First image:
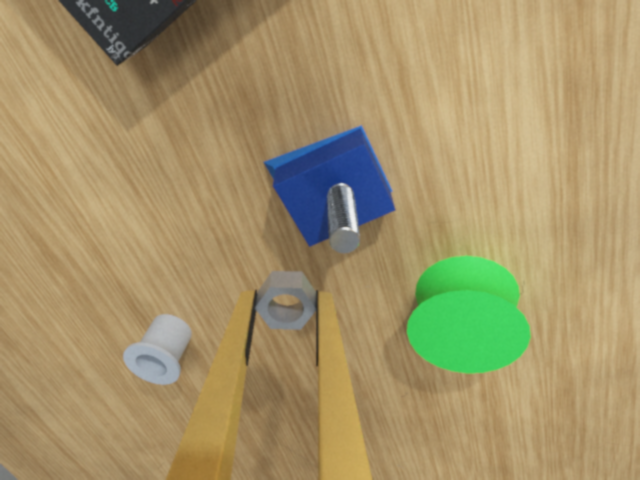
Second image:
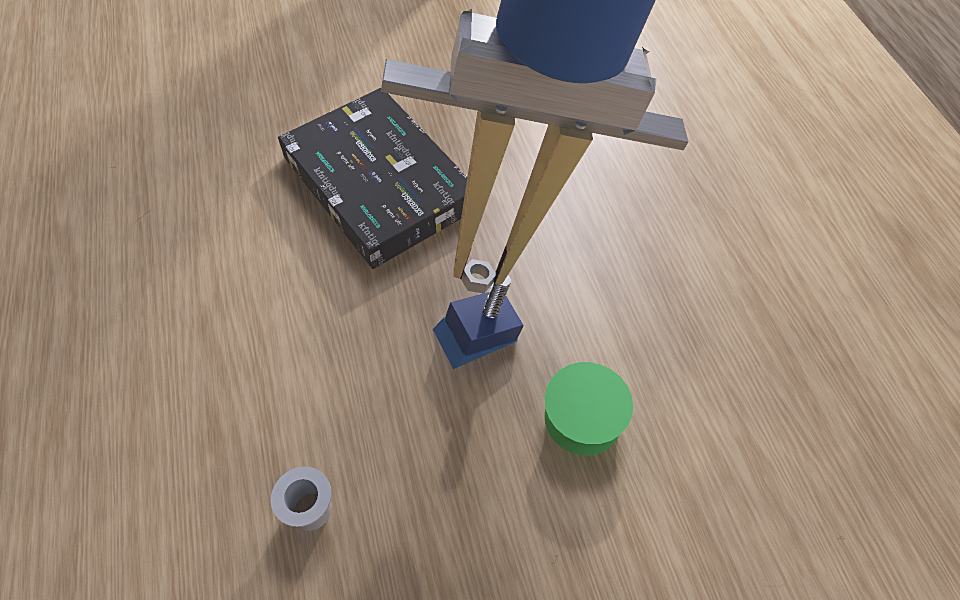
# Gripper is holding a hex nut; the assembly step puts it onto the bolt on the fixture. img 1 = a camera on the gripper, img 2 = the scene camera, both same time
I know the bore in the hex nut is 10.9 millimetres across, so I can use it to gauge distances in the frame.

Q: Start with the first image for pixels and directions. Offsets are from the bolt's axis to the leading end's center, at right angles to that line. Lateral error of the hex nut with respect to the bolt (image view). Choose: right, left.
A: Left
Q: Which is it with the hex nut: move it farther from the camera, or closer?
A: Move it closer to the camera, 12 mm.
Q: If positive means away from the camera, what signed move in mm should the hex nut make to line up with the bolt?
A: -12 mm
